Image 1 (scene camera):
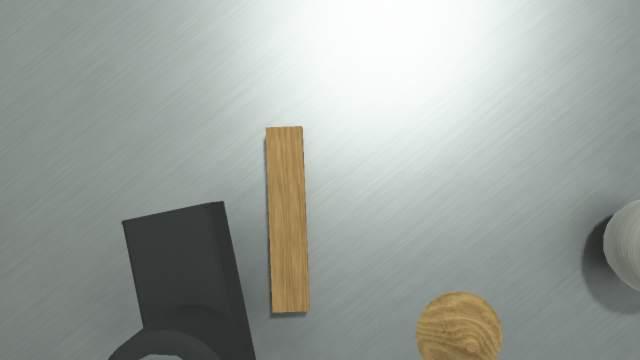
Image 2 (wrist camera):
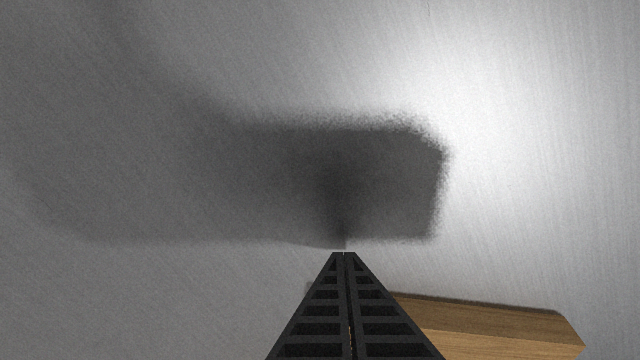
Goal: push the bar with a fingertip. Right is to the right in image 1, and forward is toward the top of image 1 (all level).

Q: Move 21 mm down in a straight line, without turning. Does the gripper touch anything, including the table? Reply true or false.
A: true
